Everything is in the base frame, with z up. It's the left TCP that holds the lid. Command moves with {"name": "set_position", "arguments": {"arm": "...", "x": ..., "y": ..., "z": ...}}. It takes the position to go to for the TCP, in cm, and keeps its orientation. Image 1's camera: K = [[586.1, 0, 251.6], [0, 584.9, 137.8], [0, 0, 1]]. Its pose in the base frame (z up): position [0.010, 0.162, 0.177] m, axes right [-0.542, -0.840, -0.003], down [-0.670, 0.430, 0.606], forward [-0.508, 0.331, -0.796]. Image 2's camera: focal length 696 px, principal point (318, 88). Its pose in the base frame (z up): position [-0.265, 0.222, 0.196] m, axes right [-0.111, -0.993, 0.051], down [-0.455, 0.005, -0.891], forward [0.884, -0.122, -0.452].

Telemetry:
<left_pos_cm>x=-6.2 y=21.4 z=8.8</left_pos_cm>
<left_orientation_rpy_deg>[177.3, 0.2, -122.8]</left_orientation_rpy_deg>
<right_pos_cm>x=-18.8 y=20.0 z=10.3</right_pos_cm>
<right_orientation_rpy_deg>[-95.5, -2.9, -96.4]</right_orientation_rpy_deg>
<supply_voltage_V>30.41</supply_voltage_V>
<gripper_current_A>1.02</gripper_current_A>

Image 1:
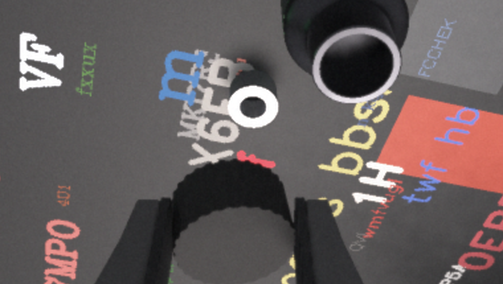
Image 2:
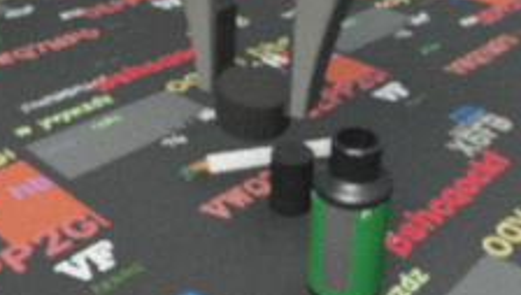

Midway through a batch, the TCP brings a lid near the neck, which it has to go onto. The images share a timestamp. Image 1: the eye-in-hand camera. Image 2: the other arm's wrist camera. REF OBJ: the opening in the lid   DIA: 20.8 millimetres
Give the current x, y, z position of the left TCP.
x=-6.2 y=21.4 z=8.8
